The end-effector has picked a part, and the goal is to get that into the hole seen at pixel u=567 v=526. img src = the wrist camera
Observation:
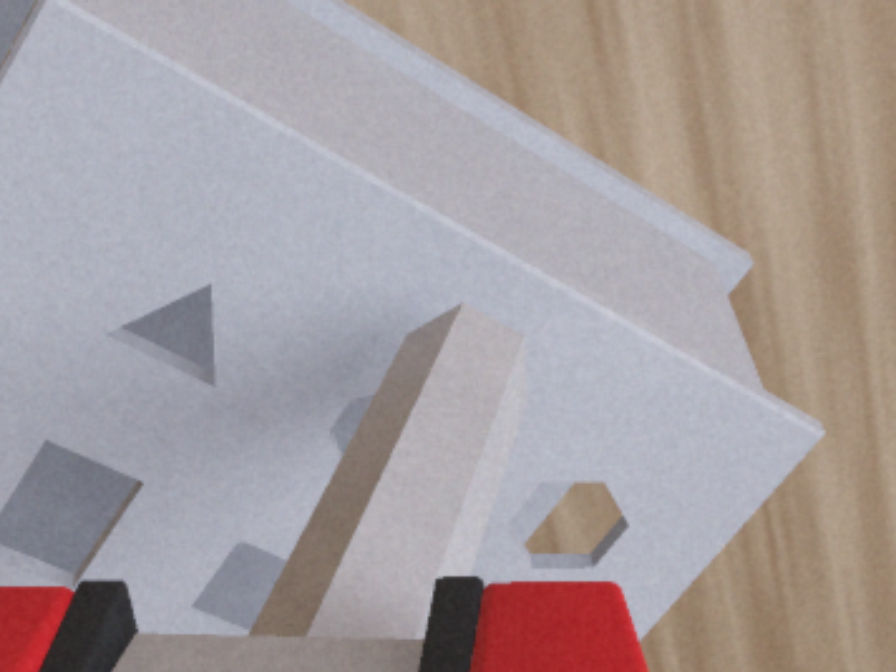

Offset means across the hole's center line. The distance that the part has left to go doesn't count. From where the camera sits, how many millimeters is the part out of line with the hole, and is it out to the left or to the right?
6 mm, to the left

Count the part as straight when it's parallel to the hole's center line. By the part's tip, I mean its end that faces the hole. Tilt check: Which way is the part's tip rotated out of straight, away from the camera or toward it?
The tip is rotated 13° away from the camera.

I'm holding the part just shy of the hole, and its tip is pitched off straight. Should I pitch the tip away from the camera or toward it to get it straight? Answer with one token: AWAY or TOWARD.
TOWARD

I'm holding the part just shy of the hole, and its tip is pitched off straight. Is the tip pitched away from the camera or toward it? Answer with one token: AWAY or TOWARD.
AWAY

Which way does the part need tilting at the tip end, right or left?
Left

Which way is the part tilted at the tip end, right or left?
Right

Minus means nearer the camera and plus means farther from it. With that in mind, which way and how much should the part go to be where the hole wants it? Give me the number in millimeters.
+21 mm

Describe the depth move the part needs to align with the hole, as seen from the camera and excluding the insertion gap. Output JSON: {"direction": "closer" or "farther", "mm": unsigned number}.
{"direction": "farther", "mm": 21}

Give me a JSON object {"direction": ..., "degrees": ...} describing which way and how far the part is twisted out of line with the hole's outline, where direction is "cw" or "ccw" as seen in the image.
{"direction": "cw", "degrees": 23}

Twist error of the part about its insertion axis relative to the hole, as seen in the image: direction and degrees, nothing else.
clockwise 23°
